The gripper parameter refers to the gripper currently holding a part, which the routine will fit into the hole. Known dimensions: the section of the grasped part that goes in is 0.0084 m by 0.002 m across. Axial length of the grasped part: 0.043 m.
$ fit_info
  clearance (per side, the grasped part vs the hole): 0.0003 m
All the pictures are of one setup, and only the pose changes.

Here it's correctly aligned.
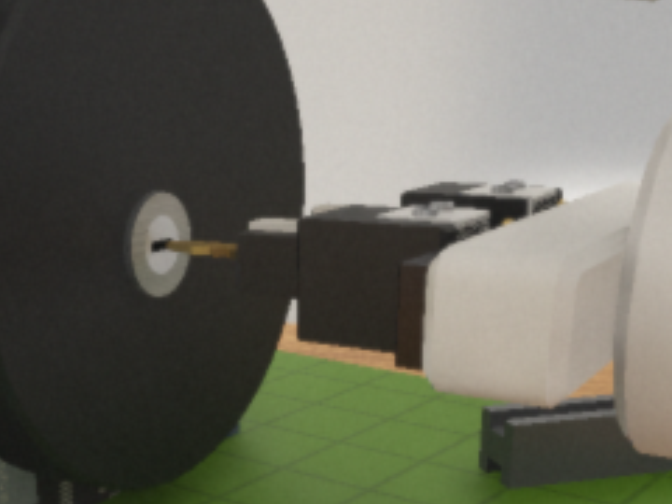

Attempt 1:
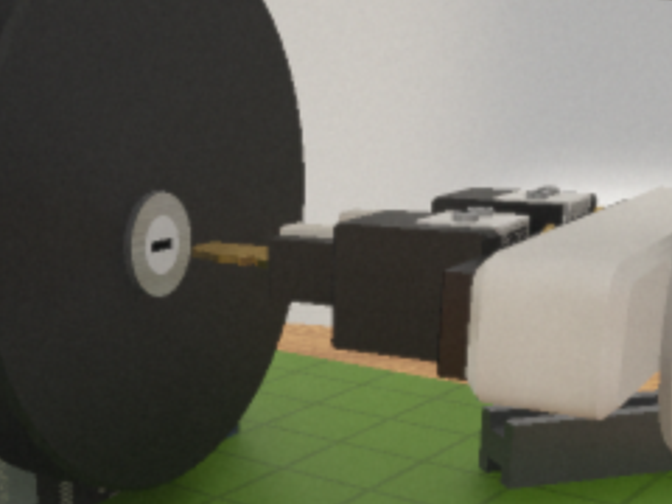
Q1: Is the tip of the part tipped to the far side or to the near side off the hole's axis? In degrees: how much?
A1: 0°
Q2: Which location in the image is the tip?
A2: (194, 251)
